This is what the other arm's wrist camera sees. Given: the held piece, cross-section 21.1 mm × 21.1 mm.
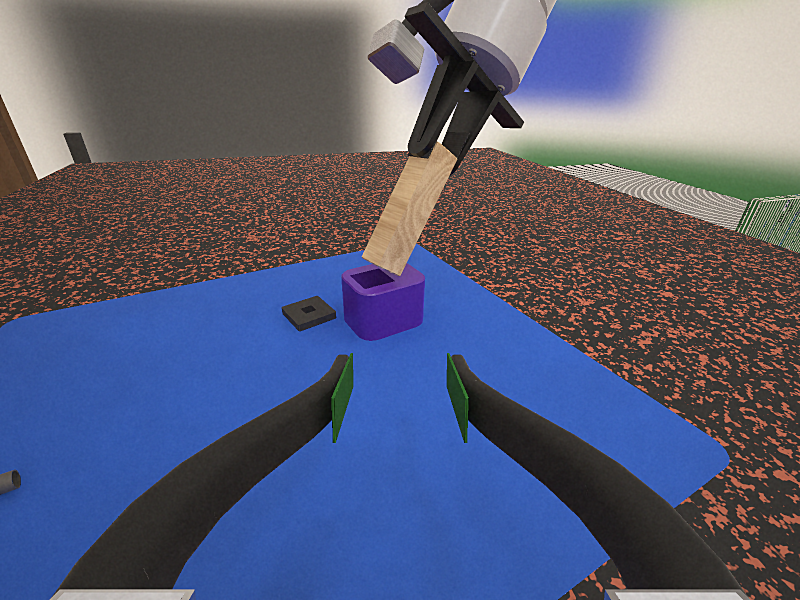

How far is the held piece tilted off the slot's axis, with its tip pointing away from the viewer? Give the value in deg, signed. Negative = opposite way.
-23
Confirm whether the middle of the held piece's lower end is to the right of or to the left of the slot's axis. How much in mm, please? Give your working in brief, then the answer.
Tip at (380,267), slot at (372,278)
Gap along the axis ≈ 9.3 mm
Pushed straight in, it lands at (380,279)
Its miss has a component of 8.3 px to the right
Scale that way ≈ 1.43 px/mm
Offset = 8.3 / 1.43 = 5.8 mm
Final answer: 5.8 mm right
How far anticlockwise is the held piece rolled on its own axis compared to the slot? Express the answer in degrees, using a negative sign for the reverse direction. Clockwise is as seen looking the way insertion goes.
3
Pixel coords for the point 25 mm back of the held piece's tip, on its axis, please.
(396,234)
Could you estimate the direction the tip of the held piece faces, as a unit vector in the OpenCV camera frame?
[-0.44, 0.89, 0.08]
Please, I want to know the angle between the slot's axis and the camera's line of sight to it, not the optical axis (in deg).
63
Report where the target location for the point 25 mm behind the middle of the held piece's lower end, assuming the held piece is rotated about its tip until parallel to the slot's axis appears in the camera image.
(379,232)
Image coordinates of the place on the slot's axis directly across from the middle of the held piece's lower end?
(371,266)
